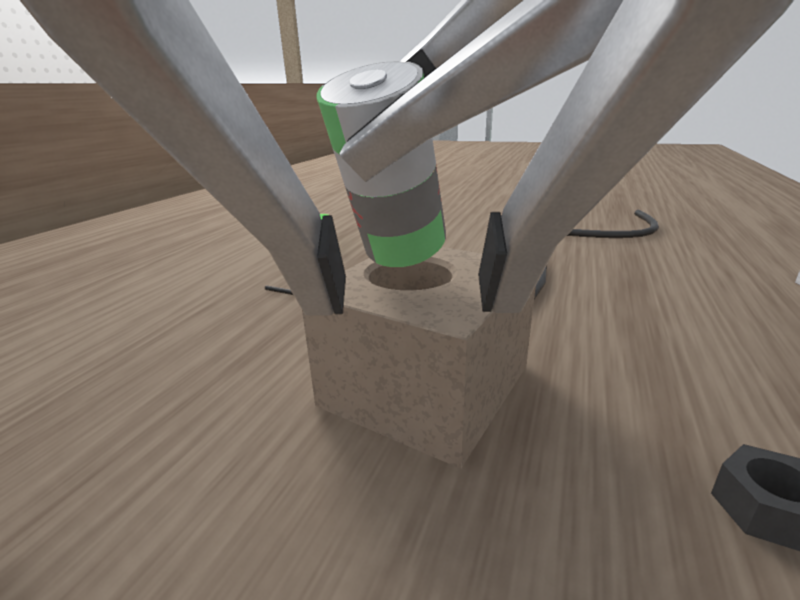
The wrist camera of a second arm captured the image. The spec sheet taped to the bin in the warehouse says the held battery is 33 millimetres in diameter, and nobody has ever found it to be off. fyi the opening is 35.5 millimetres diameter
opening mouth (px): x=410, y=271
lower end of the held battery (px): x=405, y=239
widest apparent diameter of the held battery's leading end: 83 px
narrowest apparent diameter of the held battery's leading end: 50 px
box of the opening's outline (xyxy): [368, 256, 452, 288]
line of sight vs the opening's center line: 68°
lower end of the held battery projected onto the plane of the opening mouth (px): x=405, y=275
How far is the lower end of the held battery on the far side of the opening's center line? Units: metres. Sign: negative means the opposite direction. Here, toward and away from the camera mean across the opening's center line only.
-0.0042
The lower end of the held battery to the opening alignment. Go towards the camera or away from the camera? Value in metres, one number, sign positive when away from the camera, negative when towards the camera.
+0.0042
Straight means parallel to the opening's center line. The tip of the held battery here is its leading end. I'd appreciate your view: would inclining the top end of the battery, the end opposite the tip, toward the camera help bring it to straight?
No
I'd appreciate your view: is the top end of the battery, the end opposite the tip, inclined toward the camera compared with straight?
Yes
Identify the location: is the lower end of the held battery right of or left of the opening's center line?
left
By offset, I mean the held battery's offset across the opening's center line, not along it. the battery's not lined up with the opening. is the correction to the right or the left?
to the right
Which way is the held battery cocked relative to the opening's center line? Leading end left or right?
right
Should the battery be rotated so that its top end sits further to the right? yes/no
yes
